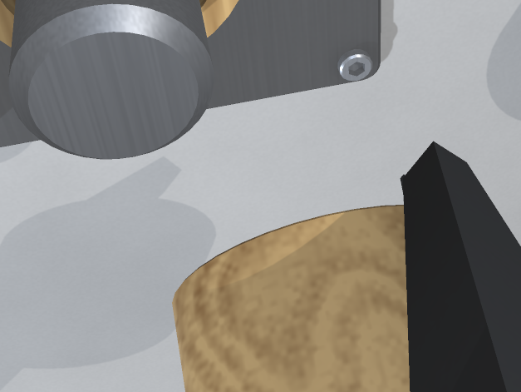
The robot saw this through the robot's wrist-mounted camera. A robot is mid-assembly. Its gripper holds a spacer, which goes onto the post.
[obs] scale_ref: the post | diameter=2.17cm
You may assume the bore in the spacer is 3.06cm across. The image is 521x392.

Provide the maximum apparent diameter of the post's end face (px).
170 px
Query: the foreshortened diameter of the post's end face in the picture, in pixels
126 px
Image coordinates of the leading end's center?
[325, 272]
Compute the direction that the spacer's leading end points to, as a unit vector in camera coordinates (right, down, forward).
[-0.23, -0.82, 0.52]
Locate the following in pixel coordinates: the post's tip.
[115, 99]
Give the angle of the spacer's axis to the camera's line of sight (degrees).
72°
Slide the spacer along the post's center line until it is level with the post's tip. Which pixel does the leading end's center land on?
[314, 236]
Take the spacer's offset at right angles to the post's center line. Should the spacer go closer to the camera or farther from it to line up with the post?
Closer
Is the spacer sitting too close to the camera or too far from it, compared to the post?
Too far
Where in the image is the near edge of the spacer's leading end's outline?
[328, 213]
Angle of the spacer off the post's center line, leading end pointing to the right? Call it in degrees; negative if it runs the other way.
0
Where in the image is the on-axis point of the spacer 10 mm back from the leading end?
[344, 350]
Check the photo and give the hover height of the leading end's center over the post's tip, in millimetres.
6.0 mm
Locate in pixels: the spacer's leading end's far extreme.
[322, 316]
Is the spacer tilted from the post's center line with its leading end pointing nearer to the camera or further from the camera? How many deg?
nearer, 18°
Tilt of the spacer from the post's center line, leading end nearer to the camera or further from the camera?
nearer
